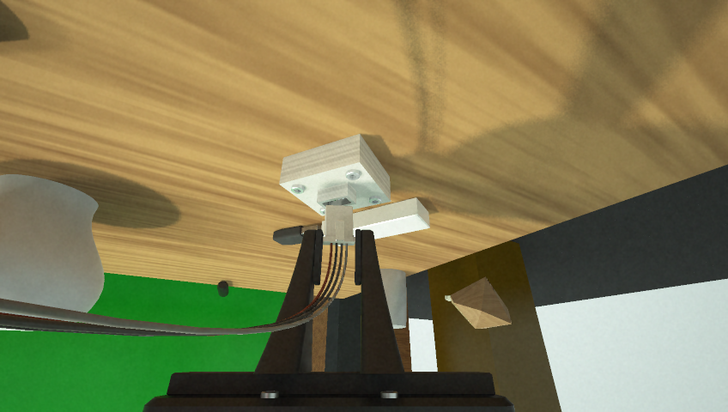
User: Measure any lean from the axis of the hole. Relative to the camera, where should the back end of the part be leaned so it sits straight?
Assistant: Toward the camera
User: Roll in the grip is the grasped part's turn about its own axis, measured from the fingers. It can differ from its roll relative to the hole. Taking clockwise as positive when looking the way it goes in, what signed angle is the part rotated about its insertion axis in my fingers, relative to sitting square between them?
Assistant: 11°
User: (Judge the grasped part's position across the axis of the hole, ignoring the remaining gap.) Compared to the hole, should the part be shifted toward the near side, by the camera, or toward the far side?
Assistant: Toward the far side, 1.7 mm.
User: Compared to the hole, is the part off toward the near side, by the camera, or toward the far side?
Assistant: Toward the near side, 1.7 mm.
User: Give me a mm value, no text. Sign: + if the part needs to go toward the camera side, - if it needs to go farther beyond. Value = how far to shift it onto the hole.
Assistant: -1.7
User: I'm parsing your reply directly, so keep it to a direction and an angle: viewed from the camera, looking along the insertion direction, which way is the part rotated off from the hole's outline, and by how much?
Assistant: clockwise 35°
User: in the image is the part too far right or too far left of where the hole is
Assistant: too far right
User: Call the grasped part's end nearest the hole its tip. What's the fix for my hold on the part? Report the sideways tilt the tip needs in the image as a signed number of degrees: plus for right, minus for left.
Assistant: 3°
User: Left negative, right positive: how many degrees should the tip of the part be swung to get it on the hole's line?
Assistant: 3°
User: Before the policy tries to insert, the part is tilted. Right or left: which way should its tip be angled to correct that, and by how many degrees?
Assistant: Right, 3 degrees
